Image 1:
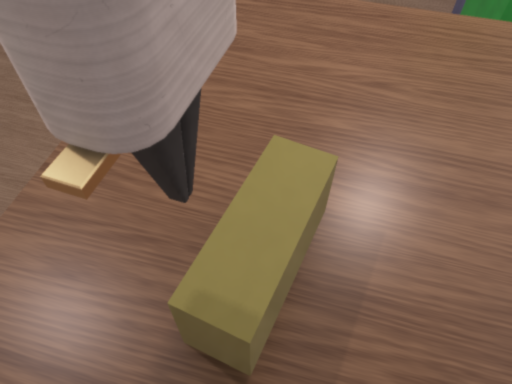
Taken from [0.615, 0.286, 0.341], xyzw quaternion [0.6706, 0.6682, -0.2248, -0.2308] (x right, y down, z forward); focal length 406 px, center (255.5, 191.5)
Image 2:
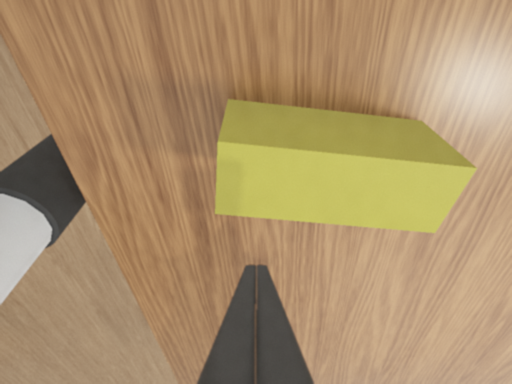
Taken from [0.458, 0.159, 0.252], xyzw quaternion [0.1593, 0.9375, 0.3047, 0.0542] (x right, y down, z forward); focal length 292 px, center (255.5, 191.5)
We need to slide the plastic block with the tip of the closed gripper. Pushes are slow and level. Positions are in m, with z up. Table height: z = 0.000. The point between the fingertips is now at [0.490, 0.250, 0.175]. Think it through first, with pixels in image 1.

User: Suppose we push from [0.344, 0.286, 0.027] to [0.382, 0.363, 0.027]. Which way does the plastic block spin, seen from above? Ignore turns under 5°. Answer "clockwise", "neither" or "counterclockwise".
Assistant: Center of mass: [263, 247]
Path: [252, 169] to [332, 198]
Looking along the push, its line passes 0.085 m left of the center of mass.
Pushing on the left turns it clockwise.
Answer: clockwise
